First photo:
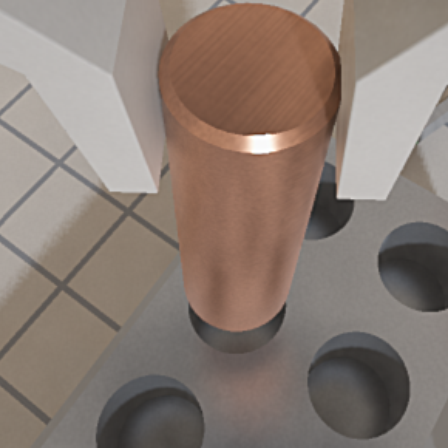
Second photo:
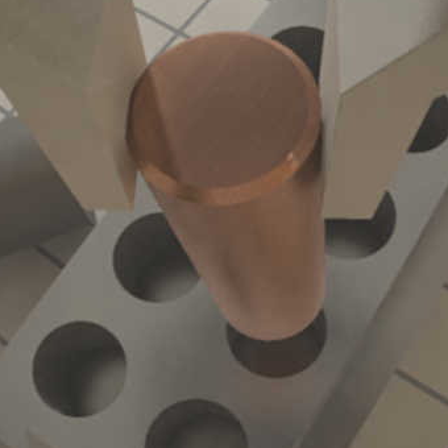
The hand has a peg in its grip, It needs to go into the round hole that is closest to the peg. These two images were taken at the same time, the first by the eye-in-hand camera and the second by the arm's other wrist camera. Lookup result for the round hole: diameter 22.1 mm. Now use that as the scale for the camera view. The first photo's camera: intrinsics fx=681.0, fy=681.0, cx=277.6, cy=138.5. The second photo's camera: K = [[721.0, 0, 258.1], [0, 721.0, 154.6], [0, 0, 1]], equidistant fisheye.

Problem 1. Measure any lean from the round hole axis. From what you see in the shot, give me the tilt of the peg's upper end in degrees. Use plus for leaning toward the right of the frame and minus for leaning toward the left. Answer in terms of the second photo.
-3°

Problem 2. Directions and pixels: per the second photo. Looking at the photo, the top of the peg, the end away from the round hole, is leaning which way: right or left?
left

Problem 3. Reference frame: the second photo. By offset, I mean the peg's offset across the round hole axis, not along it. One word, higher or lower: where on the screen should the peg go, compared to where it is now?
lower

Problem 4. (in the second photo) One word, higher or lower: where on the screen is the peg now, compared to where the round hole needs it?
higher
